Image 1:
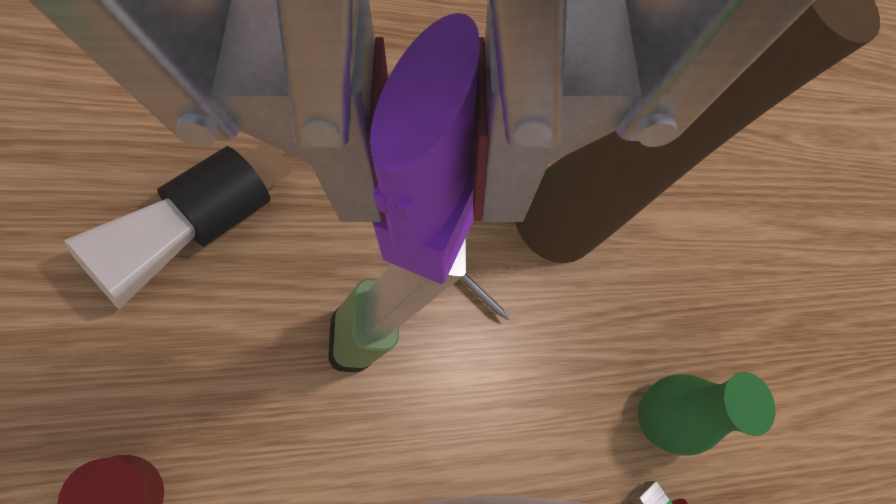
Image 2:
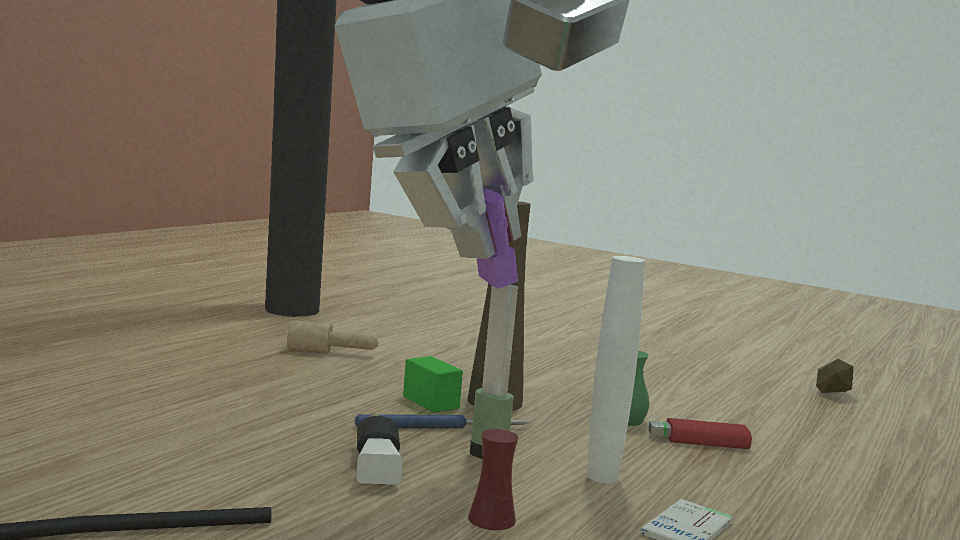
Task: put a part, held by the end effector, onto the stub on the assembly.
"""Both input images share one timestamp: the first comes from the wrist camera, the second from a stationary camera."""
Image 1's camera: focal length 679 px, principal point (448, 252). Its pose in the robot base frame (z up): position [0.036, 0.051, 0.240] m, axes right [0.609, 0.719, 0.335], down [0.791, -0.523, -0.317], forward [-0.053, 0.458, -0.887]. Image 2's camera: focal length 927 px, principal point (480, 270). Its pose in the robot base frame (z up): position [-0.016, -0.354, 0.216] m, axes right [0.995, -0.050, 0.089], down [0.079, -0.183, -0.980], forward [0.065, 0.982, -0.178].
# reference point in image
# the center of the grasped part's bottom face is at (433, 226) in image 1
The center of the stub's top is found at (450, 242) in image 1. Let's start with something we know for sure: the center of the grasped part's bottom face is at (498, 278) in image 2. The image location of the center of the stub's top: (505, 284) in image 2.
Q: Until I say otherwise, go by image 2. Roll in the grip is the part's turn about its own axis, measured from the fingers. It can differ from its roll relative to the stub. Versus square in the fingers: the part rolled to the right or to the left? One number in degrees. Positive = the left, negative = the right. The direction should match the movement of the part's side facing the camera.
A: +23.7
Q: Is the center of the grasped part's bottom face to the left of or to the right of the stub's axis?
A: Left
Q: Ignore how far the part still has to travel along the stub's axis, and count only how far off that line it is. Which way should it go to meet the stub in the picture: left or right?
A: Right
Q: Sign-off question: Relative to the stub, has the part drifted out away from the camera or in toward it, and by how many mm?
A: In toward the camera, 2.8 mm
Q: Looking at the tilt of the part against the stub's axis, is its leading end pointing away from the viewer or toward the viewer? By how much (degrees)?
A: 16.3° away
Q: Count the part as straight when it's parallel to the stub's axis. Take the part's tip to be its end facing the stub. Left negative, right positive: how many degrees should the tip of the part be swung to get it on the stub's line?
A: -11.0°
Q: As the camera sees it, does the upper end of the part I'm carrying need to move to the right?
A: Yes
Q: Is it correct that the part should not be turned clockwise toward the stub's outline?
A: Yes
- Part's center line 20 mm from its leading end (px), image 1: (431, 180)
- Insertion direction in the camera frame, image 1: [-0.34, 0.32, 0.89]
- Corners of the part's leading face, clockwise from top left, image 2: (478, 276), (499, 268), (518, 281), (497, 289)
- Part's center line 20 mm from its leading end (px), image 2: (493, 243)
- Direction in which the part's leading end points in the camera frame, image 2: [0.12, 0.89, 0.43]
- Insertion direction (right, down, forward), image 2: [-0.09, 0.98, 0.18]
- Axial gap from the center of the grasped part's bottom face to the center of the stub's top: 3.2 mm
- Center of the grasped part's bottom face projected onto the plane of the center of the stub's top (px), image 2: (497, 285)
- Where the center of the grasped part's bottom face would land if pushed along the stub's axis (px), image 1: (428, 232)
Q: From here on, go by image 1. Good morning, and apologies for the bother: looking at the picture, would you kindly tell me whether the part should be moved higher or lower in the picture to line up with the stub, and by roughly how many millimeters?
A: Lower, by 1.5 mm
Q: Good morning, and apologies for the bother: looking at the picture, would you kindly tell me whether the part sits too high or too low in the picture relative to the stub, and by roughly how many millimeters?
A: Too high, by 1.5 mm
